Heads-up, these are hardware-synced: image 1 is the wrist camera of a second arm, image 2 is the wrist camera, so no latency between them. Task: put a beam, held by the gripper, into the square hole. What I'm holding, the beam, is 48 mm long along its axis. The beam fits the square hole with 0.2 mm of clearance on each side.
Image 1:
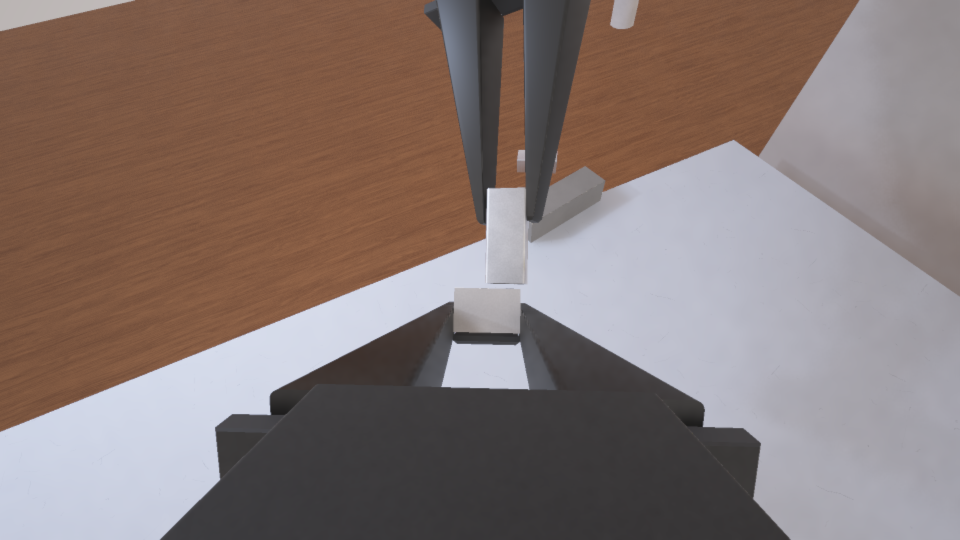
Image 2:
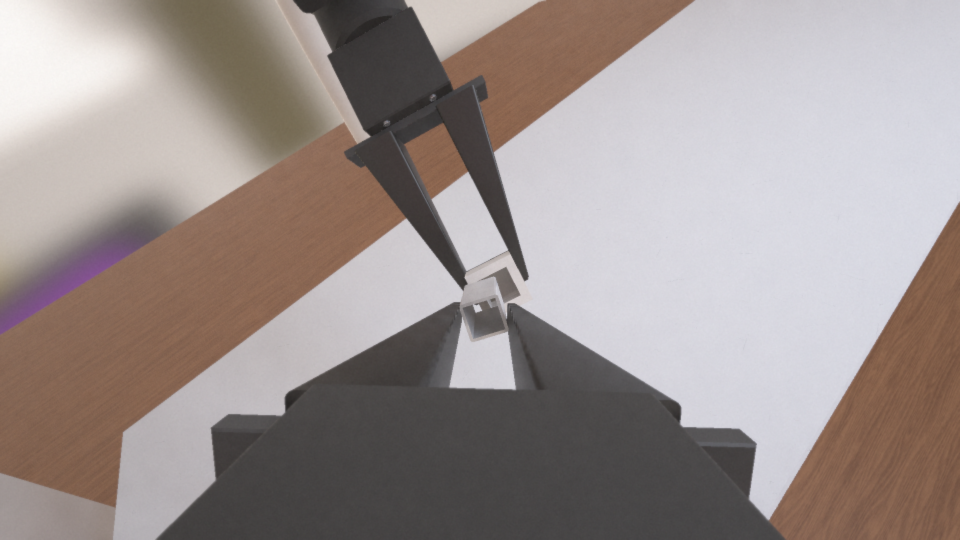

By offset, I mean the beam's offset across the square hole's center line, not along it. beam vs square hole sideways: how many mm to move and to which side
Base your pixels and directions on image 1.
10.0 mm, left
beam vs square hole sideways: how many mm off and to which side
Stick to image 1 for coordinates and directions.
10.0 mm, right
